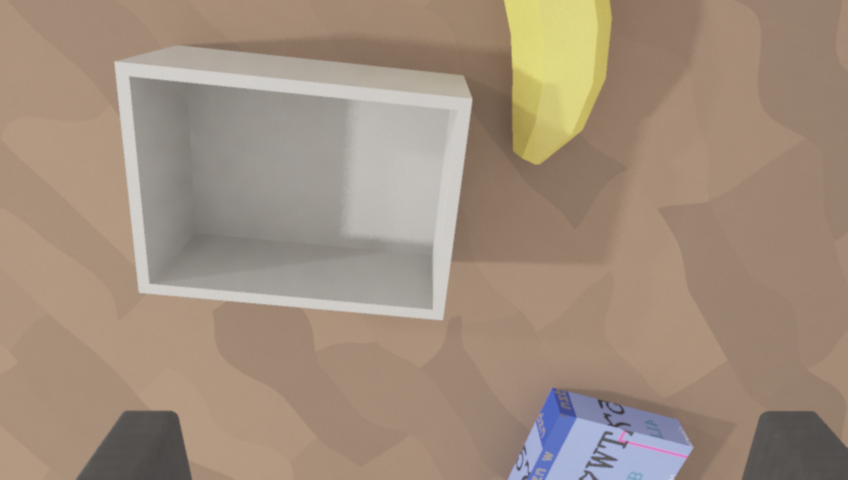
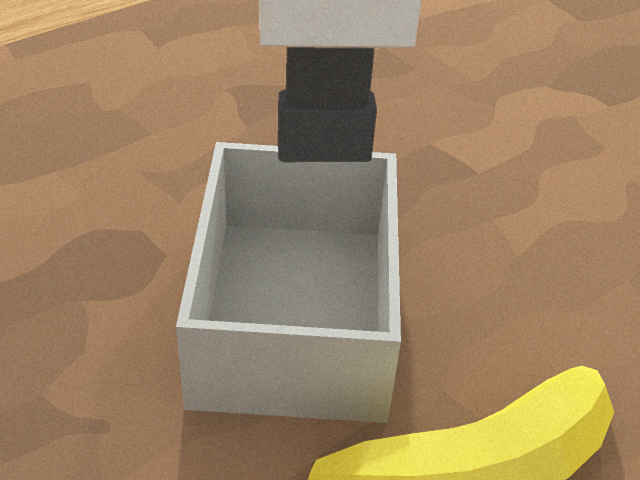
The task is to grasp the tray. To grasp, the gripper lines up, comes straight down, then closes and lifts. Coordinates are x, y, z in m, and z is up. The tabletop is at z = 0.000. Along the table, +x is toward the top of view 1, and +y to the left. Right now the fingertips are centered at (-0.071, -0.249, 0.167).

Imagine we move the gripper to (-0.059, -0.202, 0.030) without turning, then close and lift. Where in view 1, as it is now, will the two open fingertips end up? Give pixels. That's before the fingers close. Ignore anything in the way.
(194, 157) and (435, 156)

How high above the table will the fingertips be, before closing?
0.030 m

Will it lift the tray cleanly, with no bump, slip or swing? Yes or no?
No

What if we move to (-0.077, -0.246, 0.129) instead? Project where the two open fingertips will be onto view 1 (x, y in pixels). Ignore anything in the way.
(242, 359) and (637, 359)

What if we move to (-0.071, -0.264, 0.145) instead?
(307, 376) and (761, 376)

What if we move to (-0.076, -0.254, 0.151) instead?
(254, 421) and (721, 422)
